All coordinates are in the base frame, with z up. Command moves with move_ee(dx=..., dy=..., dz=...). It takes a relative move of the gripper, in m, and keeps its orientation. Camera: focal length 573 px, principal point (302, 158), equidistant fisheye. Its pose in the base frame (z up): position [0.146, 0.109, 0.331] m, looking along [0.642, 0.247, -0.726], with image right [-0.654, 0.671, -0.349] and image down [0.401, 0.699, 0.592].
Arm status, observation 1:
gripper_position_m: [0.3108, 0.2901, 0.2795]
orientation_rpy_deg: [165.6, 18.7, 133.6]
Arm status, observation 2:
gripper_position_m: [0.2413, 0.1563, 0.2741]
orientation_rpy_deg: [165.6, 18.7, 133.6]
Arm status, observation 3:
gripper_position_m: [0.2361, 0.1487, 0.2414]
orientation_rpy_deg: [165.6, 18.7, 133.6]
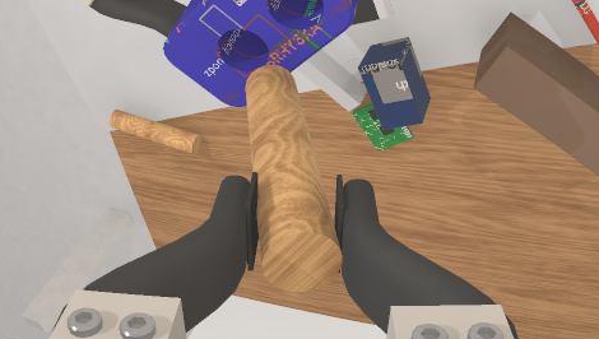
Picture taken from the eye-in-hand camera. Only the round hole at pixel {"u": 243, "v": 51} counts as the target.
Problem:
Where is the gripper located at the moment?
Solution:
[0.2361, 0.1487, 0.2414]
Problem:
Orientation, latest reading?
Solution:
[165.6, 18.7, 133.6]
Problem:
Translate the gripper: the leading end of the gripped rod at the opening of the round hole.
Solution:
move_ee(dx=-0.0021, dy=-0.0152, dz=-0.0002)
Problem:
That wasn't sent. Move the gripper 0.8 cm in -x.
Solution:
move_ee(dx=-0.0080, dy=0.0000, dz=0.0000)
